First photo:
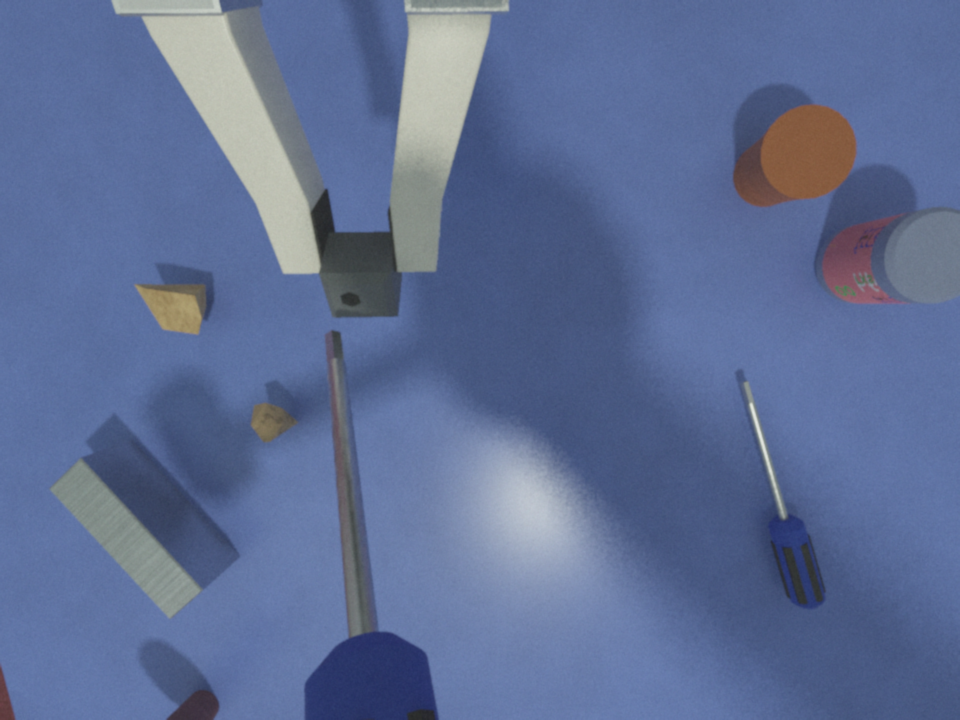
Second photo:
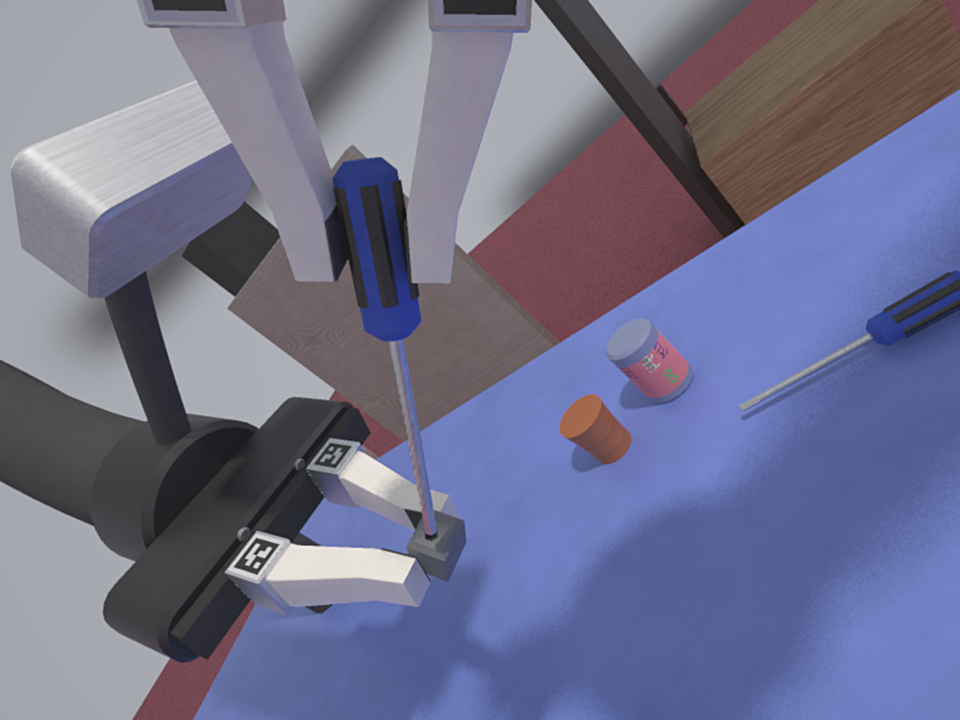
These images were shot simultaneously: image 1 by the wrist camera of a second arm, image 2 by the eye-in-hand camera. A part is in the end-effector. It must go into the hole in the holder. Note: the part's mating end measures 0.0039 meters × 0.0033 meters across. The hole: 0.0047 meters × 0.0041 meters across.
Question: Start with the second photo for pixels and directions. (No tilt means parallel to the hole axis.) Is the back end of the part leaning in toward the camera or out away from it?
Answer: away
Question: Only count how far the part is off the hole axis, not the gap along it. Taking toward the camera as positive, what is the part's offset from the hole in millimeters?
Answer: 3.9 mm
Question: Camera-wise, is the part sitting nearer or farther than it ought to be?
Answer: nearer
